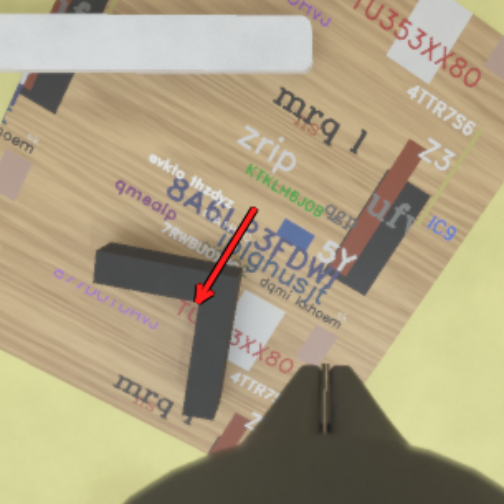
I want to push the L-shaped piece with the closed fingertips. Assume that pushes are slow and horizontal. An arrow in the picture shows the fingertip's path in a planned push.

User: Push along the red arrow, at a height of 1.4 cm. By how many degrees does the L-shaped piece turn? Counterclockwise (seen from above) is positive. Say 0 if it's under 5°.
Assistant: 0
